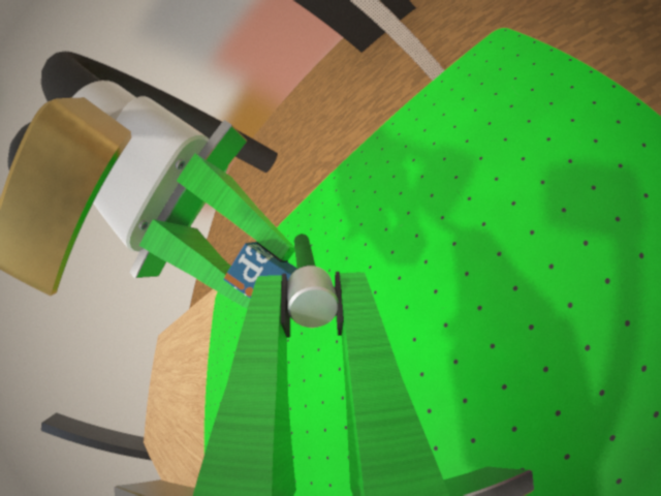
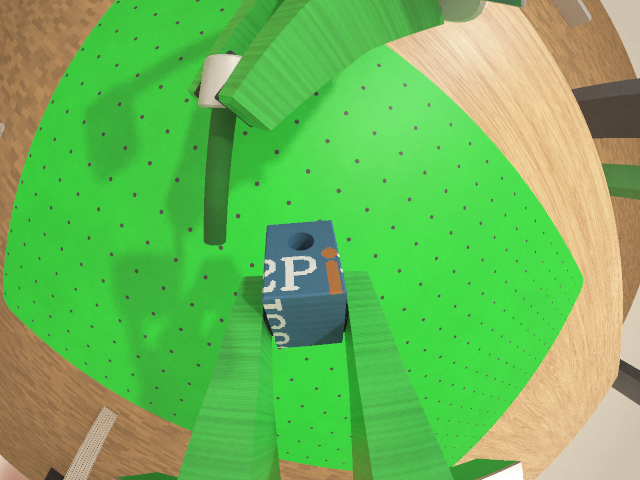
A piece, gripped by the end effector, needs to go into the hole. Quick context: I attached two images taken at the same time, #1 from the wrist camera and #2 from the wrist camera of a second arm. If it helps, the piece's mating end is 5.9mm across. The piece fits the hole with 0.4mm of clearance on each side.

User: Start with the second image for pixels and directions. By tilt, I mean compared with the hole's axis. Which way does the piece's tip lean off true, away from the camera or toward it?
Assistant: Toward
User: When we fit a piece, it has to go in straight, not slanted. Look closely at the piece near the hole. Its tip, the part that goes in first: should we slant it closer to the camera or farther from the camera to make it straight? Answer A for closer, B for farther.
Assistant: B
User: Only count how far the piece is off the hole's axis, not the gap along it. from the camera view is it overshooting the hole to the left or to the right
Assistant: to the left
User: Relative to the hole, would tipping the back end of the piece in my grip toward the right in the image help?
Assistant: No
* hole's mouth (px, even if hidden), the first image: x=267, y=285
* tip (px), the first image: x=301, y=240
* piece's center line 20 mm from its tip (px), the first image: x=305, y=264
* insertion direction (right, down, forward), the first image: [-0.05, -0.06, 1.00]
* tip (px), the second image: x=214, y=240
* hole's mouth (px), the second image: x=300, y=241
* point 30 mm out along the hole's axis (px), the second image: x=291, y=122
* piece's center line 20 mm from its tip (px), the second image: x=218, y=162
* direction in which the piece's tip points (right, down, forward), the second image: [-0.17, 0.90, 0.39]
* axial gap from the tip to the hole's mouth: 1 mm
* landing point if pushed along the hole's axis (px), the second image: x=216, y=244
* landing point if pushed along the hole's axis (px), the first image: x=301, y=240
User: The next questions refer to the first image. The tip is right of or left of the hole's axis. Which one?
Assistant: right
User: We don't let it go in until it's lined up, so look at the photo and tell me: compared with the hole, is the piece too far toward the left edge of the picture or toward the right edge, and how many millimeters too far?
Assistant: Toward the right edge, 14 mm
